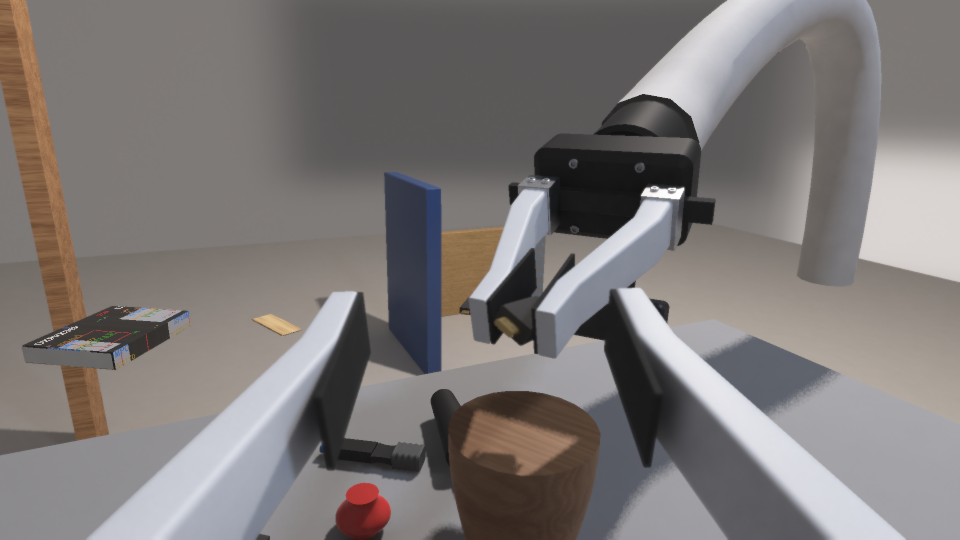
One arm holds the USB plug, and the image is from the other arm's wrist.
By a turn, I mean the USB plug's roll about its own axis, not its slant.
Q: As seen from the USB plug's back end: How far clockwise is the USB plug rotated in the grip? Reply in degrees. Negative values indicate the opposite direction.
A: -30
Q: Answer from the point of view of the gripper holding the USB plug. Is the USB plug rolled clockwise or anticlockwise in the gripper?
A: anticlockwise
